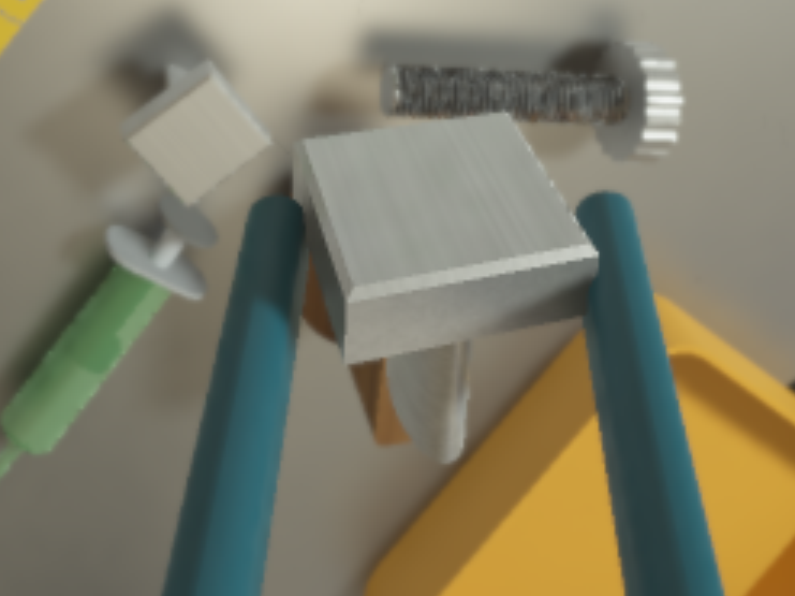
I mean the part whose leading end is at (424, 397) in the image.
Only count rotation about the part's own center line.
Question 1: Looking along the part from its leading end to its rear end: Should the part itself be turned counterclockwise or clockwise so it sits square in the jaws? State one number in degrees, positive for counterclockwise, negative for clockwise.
17
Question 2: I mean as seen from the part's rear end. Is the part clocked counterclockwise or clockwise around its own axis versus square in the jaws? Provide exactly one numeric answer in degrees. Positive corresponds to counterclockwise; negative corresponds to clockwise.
17
